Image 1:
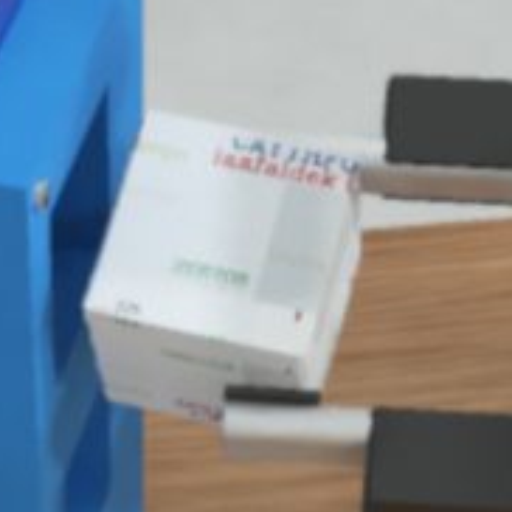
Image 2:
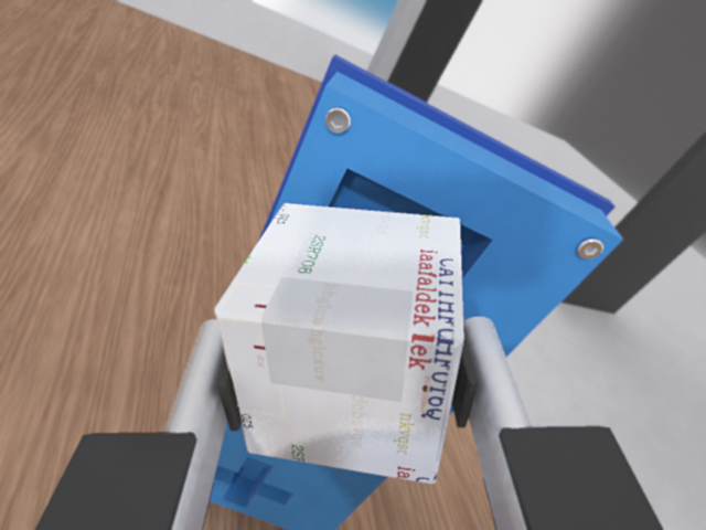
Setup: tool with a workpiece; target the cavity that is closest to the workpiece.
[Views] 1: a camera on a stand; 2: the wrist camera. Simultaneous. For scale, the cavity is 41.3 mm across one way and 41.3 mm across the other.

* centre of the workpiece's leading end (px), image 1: [122, 257]
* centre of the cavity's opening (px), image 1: [81, 236]
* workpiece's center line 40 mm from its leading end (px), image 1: [332, 303]
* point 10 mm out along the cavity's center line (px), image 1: [133, 244]
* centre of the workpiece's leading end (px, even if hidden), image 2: [368, 279]
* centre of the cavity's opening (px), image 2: [384, 265]
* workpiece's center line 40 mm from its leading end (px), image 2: [336, 407]
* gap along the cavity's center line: 8.8 mm
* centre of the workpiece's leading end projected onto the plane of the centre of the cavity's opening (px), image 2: [371, 260]
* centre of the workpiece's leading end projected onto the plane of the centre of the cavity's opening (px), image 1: [76, 250]
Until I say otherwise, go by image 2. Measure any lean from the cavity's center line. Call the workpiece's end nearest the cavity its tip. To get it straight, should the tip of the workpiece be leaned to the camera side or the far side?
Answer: Lean it 1.6° to the far side.
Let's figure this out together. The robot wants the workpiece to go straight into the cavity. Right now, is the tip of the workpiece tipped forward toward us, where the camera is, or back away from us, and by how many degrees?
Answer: Forward toward us, 1.6 degrees.
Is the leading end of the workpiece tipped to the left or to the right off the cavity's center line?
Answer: right
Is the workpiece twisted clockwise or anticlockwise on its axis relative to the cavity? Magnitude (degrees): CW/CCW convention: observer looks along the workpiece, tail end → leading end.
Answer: anticlockwise, 24.7°
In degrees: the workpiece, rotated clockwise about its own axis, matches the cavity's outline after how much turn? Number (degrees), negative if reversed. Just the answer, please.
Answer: 24.7
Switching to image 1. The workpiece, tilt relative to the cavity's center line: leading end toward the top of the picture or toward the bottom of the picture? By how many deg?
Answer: up, 3.2°
